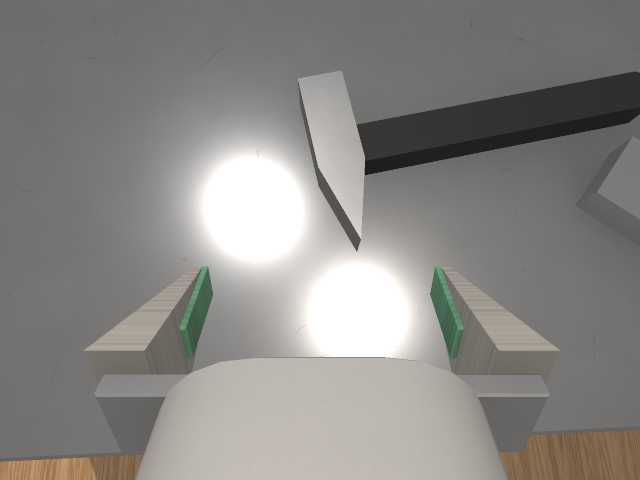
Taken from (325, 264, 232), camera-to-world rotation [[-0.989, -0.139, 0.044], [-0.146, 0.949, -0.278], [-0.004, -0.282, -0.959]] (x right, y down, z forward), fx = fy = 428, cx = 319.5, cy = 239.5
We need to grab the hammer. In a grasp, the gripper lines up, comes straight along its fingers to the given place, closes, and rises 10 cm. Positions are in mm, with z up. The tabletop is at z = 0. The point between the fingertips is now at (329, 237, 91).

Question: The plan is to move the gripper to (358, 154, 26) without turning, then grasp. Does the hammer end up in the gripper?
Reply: No

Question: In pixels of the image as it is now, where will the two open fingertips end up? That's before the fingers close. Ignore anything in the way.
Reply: (220, 145) and (357, 145)

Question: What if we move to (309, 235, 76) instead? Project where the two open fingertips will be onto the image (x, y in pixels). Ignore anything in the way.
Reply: (275, 288) and (476, 288)

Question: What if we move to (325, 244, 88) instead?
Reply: (217, 303) and (438, 303)
